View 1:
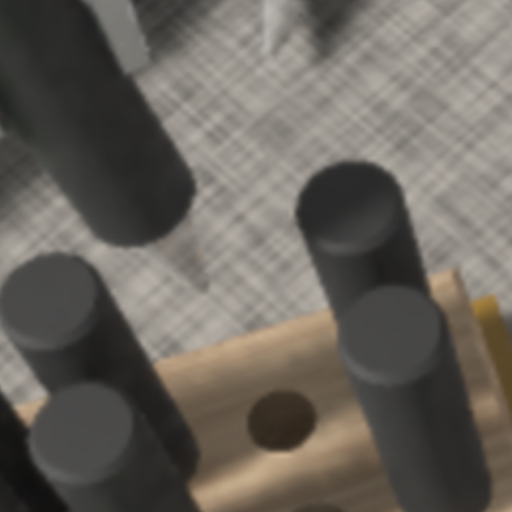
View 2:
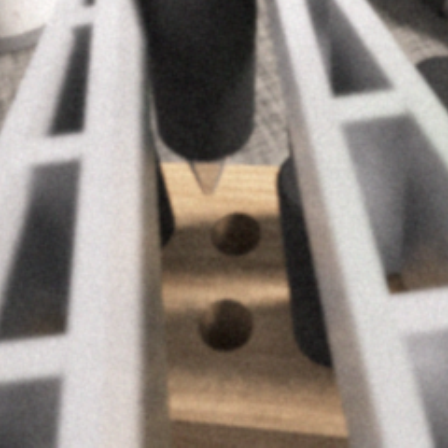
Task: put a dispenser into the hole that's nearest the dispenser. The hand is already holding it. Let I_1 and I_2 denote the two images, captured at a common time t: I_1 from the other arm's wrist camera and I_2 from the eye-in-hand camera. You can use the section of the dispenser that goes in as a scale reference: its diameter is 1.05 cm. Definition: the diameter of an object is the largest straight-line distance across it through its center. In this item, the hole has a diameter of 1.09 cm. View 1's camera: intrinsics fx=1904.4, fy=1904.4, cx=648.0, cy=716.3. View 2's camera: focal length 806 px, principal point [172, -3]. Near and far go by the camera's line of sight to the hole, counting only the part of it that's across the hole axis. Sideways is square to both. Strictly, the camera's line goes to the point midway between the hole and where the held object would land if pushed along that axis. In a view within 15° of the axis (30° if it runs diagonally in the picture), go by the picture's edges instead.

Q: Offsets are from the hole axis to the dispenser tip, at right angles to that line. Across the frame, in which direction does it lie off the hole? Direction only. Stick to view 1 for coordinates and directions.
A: left

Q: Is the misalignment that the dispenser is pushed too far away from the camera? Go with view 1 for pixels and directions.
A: No

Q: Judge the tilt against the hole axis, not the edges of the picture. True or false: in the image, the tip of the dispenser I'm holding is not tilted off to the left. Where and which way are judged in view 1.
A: True

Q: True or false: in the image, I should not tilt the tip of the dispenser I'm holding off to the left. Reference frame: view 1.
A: False

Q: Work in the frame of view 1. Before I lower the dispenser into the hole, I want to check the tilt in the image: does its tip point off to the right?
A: Yes

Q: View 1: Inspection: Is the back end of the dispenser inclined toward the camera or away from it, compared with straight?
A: The back end is inclined 6° away from the camera.

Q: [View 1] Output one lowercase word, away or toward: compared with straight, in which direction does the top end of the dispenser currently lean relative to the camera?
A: away
